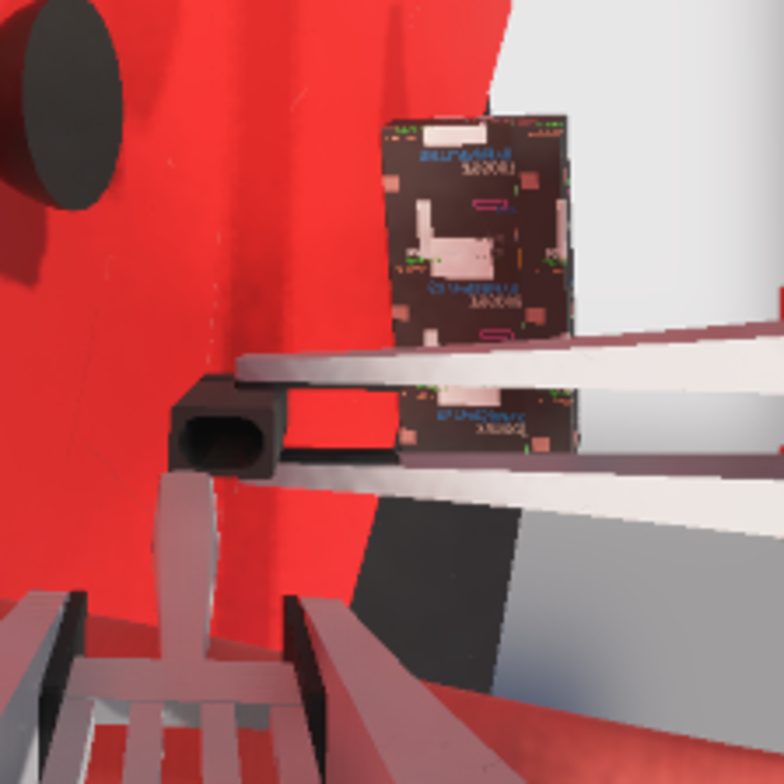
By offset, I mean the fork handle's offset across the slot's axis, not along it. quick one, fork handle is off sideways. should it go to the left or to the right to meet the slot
to the right

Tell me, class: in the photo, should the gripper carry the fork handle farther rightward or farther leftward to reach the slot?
It should carry it farther rightward.

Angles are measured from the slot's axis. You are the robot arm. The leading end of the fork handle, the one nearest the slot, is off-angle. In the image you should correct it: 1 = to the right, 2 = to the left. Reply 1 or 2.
1

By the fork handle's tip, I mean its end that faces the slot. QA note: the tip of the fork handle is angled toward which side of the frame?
Left

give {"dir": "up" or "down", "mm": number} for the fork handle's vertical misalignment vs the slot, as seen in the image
{"dir": "down", "mm": 4.9}

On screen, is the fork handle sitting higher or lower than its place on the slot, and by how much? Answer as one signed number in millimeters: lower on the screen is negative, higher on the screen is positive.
-4.9 mm

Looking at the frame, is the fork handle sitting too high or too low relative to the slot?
Too low
